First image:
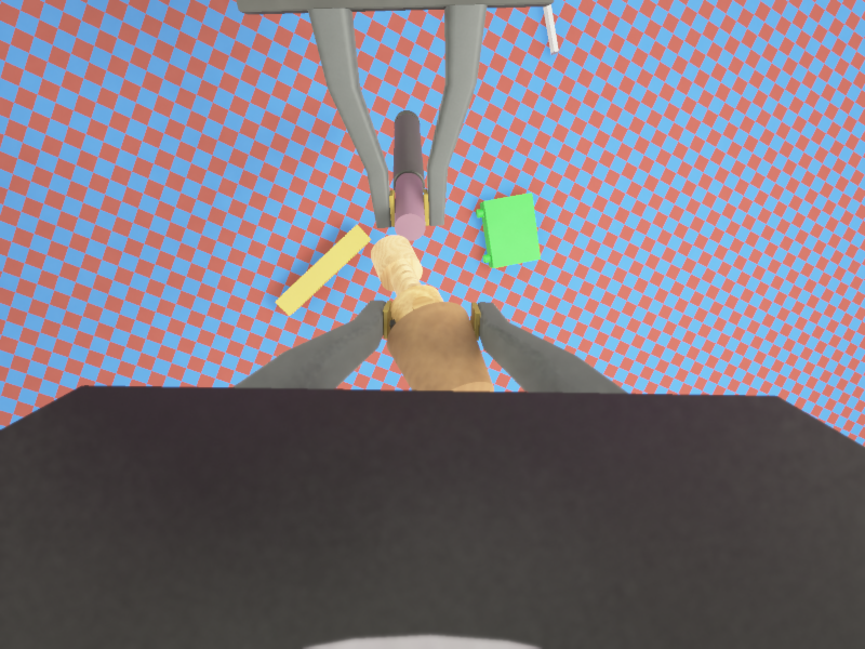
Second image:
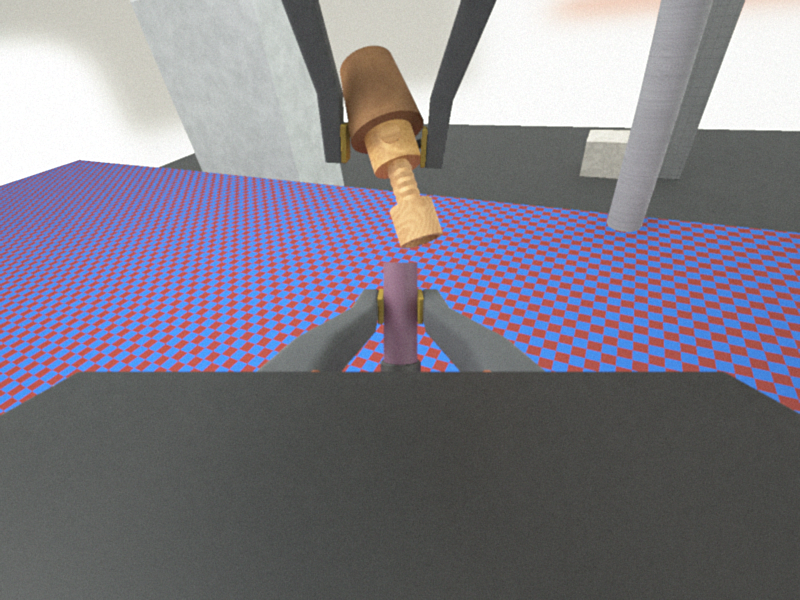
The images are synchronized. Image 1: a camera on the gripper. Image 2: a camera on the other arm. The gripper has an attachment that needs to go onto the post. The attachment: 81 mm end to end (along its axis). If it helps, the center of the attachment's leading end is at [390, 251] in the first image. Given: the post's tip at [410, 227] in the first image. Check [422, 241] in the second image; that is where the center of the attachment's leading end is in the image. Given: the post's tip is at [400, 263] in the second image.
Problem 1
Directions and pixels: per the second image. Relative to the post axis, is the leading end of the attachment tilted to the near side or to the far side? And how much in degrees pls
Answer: Near side, 6 degrees
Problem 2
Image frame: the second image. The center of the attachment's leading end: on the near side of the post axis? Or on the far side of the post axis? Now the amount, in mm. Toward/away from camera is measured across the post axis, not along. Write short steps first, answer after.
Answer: The second image: leading end at [422, 241], post at [400, 263]
The first image: leading end at [390, 251], post at [410, 227]
Let g be the gap along the axis, d the offset away from the second image's camera, and s the offset to the right in the second image
s ≈ 9.0 mm
In the second image it looks 9.3 mm out along the axis: 1.0 g - 0.04 d = 9.3
In the first image it looks 10.4 mm out along the axis: 0.53 g + 0.85 d = 10.4
Solving: g = 9.6 mm, d = 6.3 mm
Final answer: Far side, 6.3 mm
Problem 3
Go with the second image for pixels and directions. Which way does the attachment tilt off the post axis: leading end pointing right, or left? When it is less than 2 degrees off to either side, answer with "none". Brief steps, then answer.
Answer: Leading end at [422, 241]
50 mm back along its center line: [387, 132]
If it were straight, that would be at [422, 121]
The difference has a component of 35.4 px left
At about 2.34 px/mm, that's 35.4 / 2.34 = 15.1 mm
Its tail end leans asin(15.1 / 50) = 18° that way, so its leading end points right
Final answer: Right
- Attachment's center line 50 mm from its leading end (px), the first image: [429, 334]
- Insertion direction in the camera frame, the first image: [-0.05, -0.71, 0.70]
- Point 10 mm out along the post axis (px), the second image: [400, 238]
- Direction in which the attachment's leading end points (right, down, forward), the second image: [0.30, 0.95, -0.05]
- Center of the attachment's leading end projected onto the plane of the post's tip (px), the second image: [421, 263]
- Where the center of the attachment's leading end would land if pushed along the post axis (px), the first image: [391, 239]
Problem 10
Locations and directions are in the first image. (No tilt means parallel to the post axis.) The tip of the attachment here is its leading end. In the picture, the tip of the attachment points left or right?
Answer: left
